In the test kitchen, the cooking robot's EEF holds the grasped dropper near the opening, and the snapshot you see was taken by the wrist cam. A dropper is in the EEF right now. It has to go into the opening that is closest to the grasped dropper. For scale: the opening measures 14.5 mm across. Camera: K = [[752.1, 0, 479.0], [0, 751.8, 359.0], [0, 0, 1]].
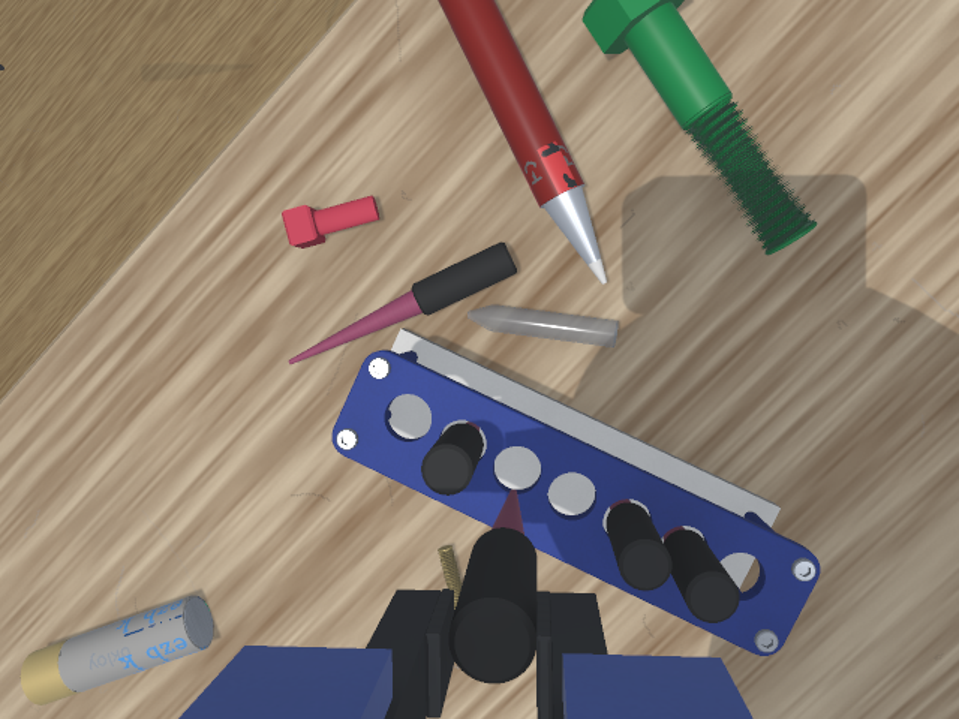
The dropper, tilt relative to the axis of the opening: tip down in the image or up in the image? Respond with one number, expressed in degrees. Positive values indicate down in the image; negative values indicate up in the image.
0
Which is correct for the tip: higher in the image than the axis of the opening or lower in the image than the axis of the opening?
Lower
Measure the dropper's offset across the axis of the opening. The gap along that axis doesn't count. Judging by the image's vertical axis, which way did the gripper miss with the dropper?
Down
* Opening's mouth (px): (517, 470)
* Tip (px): (513, 492)
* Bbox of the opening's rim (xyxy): [492, 446, 541, 494]
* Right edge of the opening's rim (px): (541, 470)
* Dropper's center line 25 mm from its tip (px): (509, 518)
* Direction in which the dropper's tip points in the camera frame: [0.08, -0.06, 1.00]
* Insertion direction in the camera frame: [0.08, -0.06, 0.99]
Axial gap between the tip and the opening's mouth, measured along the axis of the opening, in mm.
Unclear from nearly end-on: probably 15 to 38 mm. A look from the side would settle it.
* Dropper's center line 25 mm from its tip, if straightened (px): (509, 518)
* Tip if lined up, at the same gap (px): (514, 488)
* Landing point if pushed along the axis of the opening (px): (516, 474)
